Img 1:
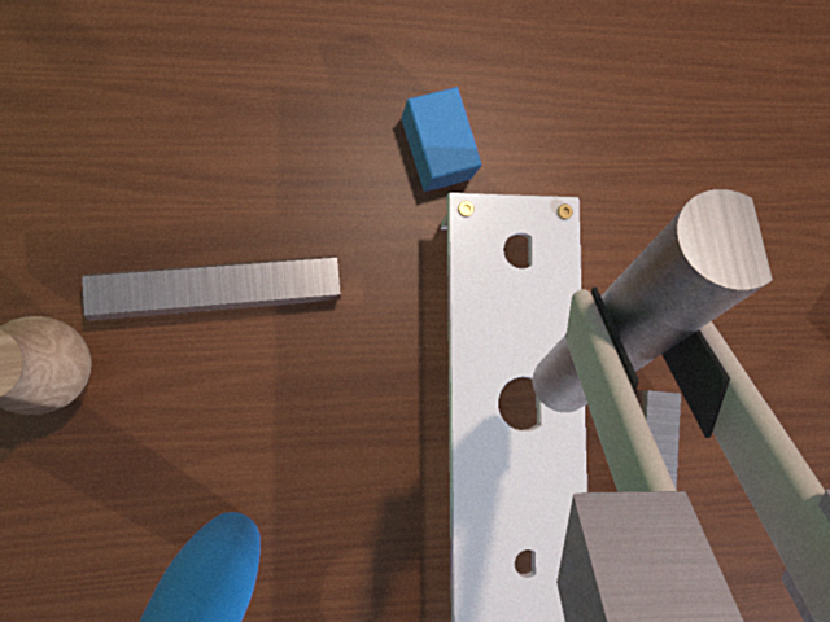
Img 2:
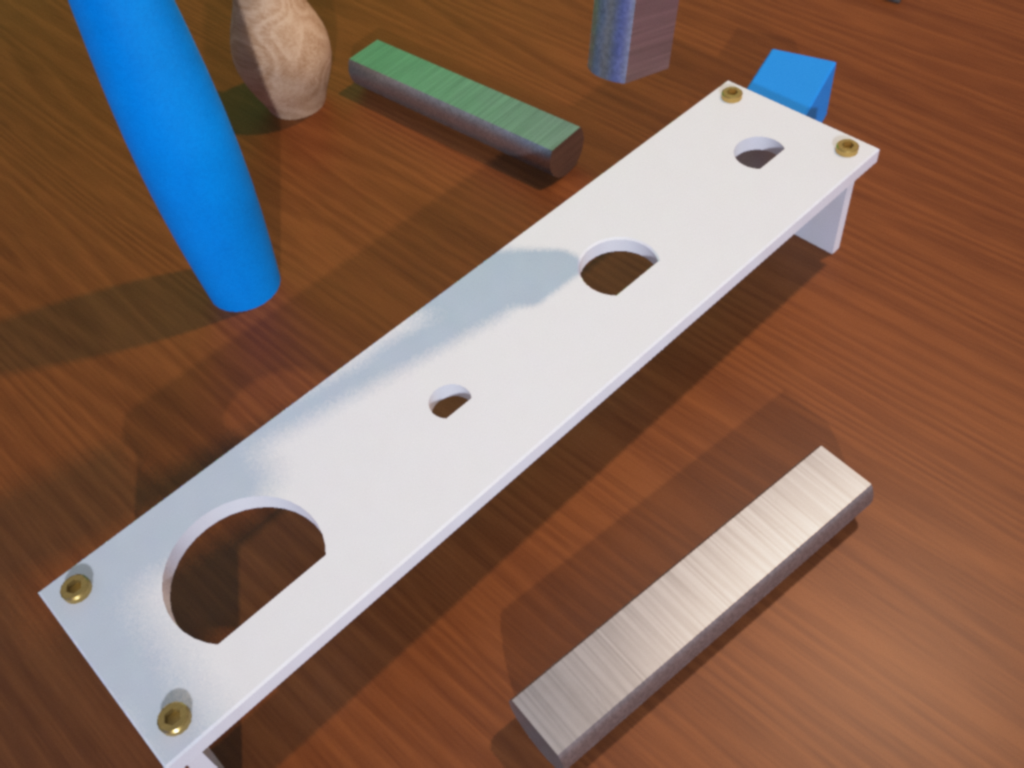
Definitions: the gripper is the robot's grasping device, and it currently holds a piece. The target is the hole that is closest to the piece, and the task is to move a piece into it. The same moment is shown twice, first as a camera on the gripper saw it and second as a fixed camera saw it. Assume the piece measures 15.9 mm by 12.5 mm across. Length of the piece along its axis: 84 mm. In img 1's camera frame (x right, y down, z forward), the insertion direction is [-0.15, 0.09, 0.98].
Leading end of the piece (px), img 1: (562, 382)
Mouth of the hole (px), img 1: (524, 403)
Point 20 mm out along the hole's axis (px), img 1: (545, 406)
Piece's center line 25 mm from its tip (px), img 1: (594, 355)
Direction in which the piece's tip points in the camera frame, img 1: [-0.08, 0.35, 0.94]
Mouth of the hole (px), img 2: (618, 265)
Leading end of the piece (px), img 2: (628, 68)
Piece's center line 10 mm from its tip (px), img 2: (635, 15)
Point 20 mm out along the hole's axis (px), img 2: (618, 196)
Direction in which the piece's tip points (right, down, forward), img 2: [-0.05, 0.78, 0.62]
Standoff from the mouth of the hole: 45 mm
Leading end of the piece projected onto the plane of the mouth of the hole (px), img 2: (628, 240)
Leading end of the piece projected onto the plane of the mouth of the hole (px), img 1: (512, 380)
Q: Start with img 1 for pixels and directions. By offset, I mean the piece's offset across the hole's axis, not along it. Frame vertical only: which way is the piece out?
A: Toward the top
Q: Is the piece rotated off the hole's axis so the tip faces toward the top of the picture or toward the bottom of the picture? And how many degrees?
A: 15 deg down
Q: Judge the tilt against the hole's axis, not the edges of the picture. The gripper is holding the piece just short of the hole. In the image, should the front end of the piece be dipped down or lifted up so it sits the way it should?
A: up
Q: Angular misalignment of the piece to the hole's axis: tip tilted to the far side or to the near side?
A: Far side
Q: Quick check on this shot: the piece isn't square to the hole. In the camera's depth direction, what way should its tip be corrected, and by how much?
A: Toward the camera, 5°
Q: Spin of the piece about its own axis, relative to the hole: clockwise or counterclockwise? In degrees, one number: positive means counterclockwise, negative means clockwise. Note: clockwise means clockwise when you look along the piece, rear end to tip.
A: 1
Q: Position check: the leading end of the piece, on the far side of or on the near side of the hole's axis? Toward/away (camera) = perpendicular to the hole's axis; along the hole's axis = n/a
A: Near side
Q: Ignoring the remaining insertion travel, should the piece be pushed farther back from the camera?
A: Yes.
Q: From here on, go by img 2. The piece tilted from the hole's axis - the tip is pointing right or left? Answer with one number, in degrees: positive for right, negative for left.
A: -7
